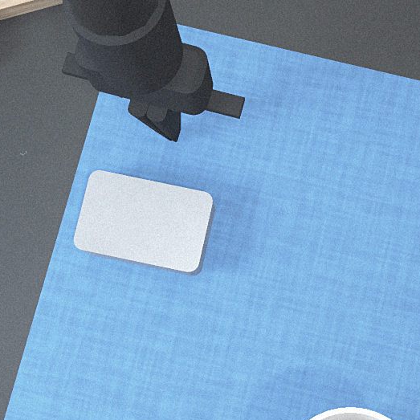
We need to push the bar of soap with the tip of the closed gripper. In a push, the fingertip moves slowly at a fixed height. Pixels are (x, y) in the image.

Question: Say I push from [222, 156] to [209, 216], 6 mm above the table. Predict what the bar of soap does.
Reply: It slides, and turns clockwise by about 15° (seen from above).
